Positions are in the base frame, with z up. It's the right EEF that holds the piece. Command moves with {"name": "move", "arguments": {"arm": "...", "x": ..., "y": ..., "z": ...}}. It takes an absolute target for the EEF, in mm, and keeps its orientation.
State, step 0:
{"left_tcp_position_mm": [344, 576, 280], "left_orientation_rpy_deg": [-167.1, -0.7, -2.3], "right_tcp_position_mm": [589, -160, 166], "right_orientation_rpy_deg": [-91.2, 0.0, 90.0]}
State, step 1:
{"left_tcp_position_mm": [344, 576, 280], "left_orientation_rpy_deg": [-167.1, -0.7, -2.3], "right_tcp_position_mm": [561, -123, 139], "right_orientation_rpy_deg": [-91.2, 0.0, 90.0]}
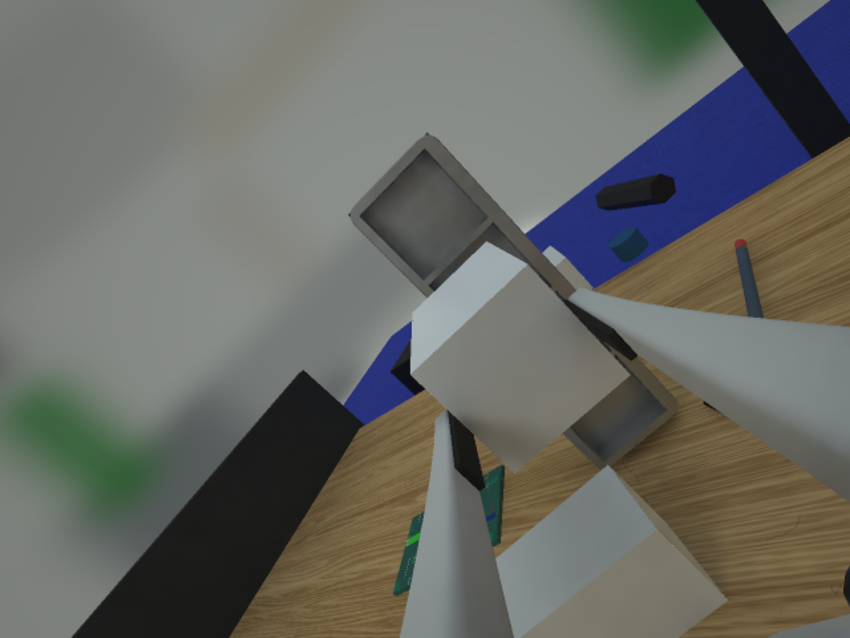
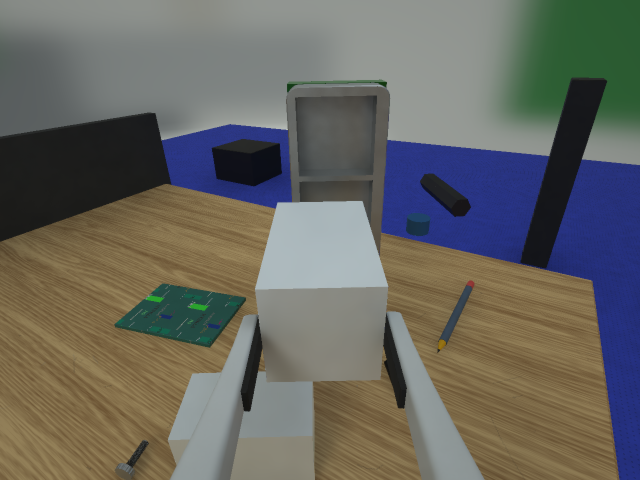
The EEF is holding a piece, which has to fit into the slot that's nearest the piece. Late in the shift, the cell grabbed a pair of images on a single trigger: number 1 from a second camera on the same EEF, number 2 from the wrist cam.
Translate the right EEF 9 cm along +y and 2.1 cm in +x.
{"name": "move", "arguments": {"arm": "right", "x": 582, "y": -33, "z": 139}}

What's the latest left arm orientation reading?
[-167.1, -0.7, -2.3]

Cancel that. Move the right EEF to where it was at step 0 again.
{"name": "move", "arguments": {"arm": "right", "x": 589, "y": -160, "z": 166}}
